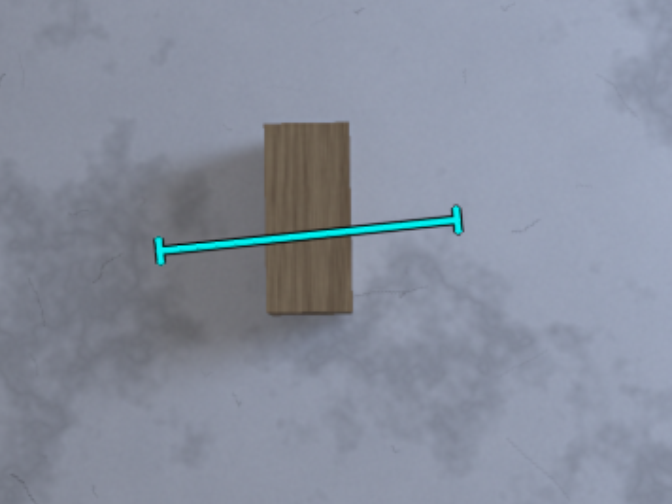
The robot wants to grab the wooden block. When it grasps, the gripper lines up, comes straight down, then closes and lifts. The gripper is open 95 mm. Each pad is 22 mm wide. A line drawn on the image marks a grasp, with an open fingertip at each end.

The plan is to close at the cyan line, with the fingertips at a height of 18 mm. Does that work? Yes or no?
Yes
